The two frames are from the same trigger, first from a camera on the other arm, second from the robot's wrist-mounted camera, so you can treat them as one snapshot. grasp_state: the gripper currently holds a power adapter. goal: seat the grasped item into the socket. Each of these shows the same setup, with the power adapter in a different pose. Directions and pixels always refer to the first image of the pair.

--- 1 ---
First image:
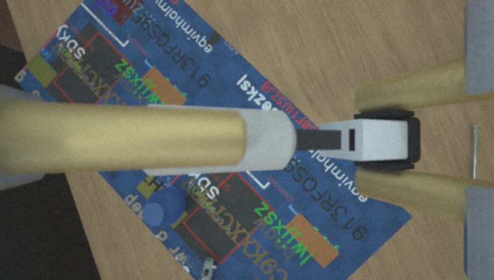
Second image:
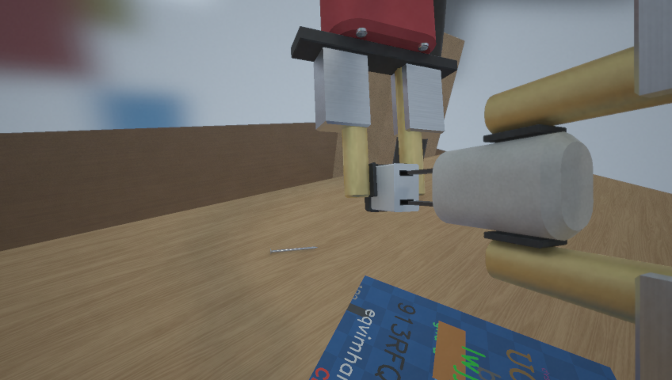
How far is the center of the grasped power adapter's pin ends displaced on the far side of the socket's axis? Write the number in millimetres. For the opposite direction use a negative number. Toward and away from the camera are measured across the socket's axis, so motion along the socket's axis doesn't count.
0.0
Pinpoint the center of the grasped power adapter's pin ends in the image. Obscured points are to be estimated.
[326, 140]

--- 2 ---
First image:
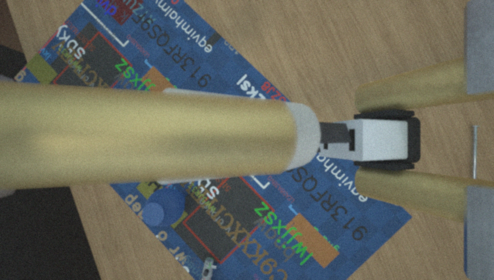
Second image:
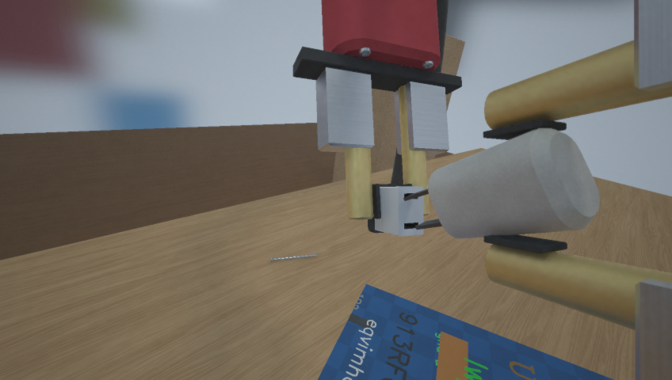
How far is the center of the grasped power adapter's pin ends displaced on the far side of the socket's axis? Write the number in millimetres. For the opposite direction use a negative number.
0.0
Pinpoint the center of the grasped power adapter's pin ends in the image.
[331, 139]

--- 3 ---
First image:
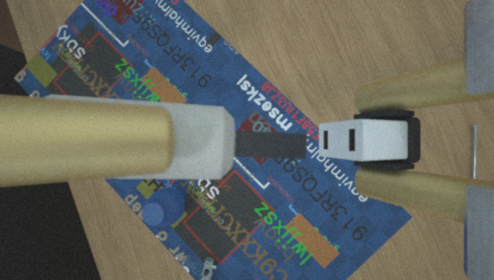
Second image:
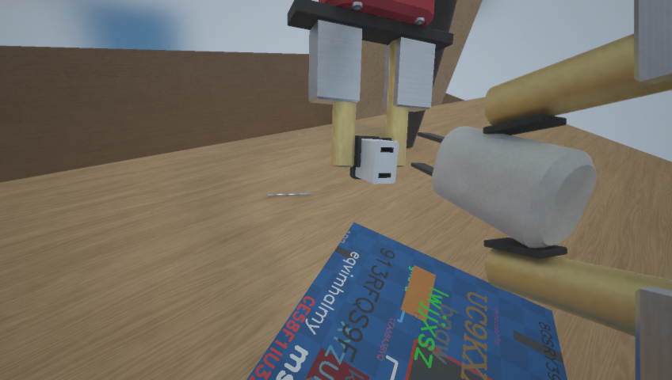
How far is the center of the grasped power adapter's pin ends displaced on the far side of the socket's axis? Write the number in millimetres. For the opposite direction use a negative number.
-8.6
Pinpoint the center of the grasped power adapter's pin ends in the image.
[295, 145]
